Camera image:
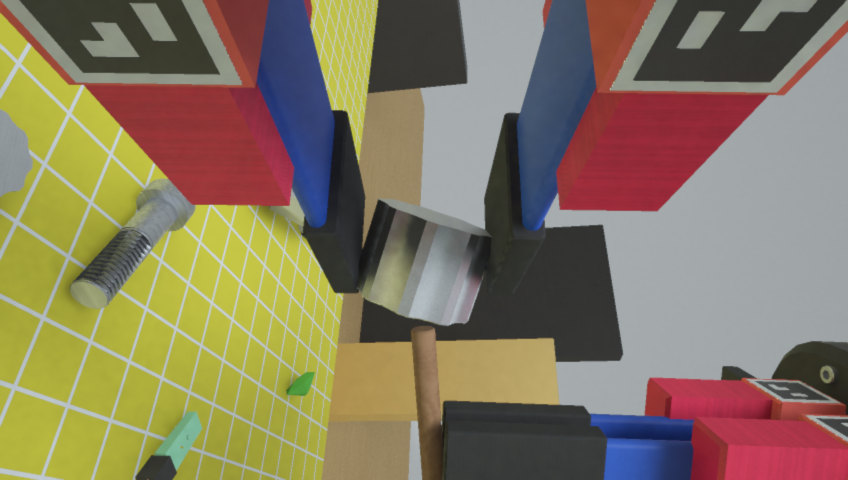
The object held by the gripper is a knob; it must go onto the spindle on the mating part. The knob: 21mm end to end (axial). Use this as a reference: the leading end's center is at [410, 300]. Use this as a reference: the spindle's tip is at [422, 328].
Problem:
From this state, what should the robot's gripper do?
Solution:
Swing the knob's rear end 22° to the left and 3° further from the camera, pivoting on its leading end. Shift the knob 2 mm to the right and 2 mm nearer to the camera. Then push it straight on.
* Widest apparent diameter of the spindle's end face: 24 px
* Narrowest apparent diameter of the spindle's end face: 7 px
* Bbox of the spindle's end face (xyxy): [410, 325, 434, 332]
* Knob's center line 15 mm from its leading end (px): [429, 241]
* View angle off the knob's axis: 75°
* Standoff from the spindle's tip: 7 mm
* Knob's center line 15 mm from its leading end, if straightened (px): [405, 238]
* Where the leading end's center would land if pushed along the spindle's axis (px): [412, 327]
